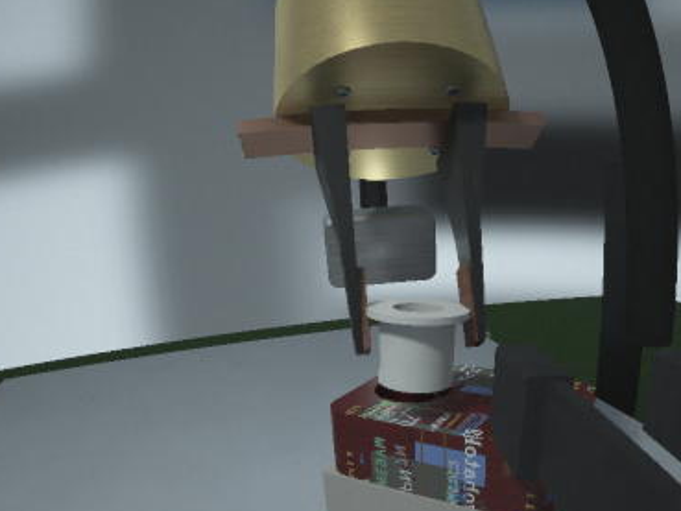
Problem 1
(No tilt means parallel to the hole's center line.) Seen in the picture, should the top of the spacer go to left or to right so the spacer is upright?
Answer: left

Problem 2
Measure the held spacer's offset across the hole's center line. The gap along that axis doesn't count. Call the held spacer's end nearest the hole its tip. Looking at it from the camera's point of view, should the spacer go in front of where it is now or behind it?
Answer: behind

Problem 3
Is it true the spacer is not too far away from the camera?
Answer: Yes

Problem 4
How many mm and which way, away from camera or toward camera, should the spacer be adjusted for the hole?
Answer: 21.9 mm away from the camera.
